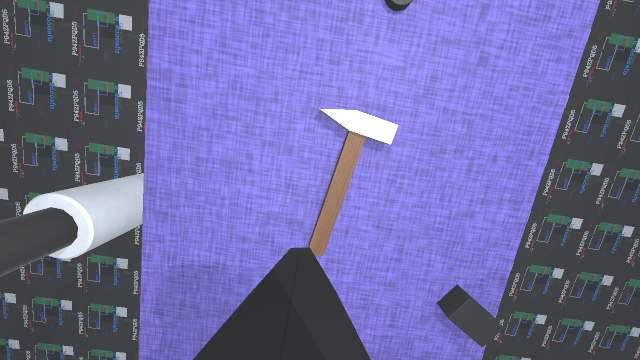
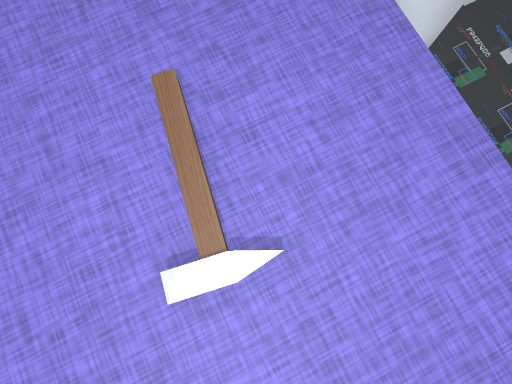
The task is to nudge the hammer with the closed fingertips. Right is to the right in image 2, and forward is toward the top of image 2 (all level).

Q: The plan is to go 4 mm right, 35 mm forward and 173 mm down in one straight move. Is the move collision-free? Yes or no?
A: Yes
